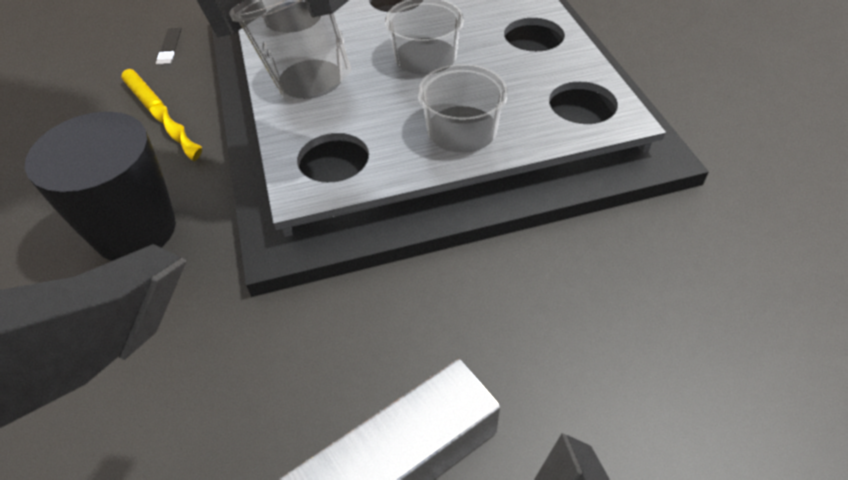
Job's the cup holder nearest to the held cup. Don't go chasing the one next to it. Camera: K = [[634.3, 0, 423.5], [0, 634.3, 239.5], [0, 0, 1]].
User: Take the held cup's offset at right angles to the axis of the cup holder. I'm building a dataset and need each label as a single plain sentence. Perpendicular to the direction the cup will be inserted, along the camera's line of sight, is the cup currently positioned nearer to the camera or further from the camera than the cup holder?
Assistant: It is positioned further from the camera.
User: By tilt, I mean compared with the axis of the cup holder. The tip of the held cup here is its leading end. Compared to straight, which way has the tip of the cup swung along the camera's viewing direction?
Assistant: Toward the camera
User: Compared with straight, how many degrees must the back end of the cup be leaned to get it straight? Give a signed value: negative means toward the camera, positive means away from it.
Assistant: -18°
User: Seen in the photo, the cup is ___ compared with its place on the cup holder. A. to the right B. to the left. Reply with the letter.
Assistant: B
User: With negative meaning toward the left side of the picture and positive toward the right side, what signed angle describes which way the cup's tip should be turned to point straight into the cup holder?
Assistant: -12°
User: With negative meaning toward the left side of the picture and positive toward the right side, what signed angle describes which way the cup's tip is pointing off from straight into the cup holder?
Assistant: +12°
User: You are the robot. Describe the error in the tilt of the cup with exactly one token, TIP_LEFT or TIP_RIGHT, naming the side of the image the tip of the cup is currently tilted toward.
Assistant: TIP_RIGHT
